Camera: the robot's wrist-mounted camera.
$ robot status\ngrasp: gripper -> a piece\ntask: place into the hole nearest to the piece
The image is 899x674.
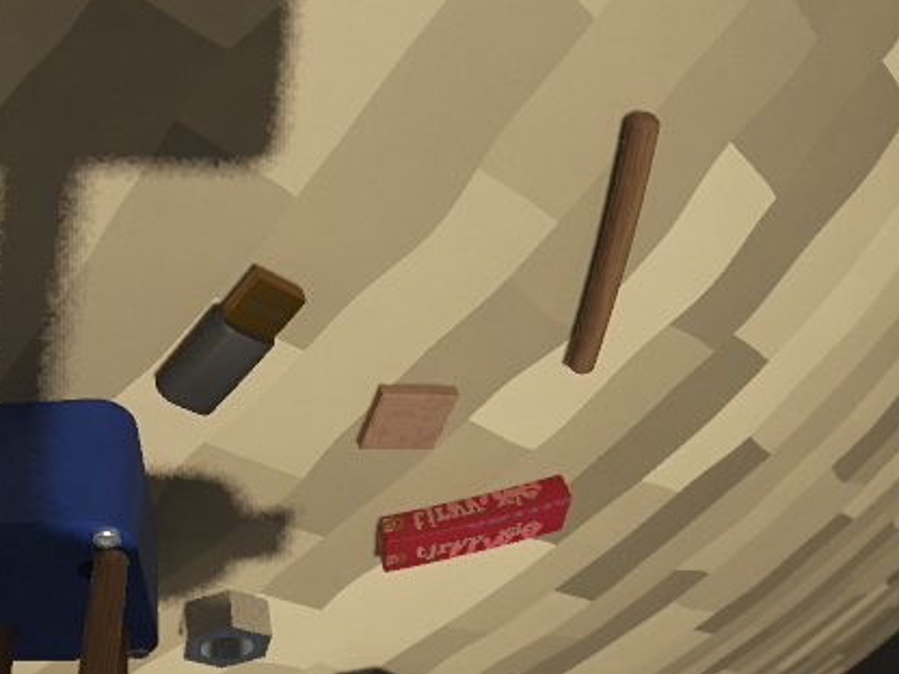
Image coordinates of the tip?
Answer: [111, 554]
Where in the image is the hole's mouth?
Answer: [95, 570]
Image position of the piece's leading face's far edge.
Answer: [111, 560]
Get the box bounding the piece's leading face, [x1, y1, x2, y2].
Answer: [100, 548, 123, 560]
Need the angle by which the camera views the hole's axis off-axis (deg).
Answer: 57.7°
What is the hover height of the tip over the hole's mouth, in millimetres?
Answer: 0.3 mm
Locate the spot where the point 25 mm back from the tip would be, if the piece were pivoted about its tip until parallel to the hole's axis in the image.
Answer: [108, 659]
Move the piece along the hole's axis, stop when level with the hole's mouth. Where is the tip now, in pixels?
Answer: [111, 553]
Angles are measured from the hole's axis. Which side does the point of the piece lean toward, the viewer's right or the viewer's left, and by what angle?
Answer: The viewer's right, 4.1°
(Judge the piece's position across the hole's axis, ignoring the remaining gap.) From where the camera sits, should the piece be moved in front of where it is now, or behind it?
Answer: behind
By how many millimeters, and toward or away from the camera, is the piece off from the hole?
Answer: 7.3 mm toward the camera.
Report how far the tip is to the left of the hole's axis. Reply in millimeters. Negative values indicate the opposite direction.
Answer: -3.2
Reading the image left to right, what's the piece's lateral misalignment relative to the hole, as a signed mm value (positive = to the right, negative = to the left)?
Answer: +3.2 mm
